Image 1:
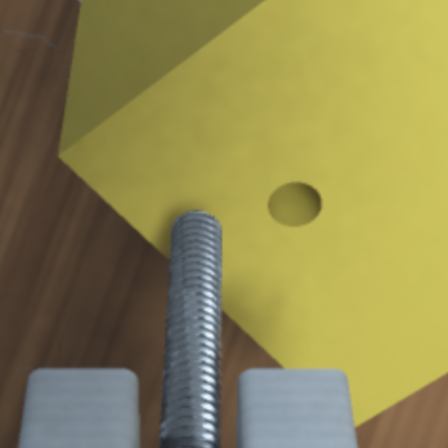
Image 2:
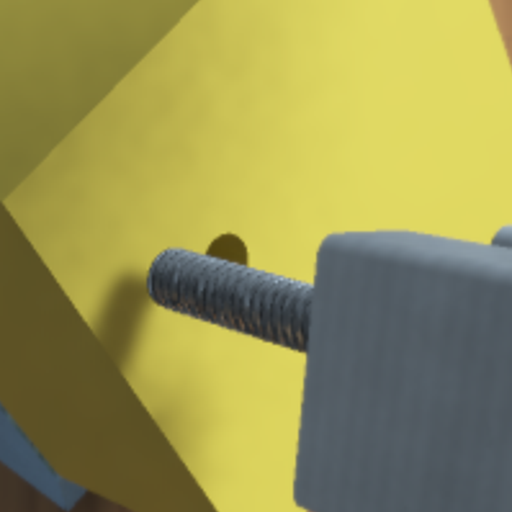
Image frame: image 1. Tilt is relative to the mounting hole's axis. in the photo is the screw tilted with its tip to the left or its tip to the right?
right

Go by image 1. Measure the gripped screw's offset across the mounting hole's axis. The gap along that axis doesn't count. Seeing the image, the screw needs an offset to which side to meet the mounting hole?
The right

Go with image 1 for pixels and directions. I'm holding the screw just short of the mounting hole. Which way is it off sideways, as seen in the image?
Left.
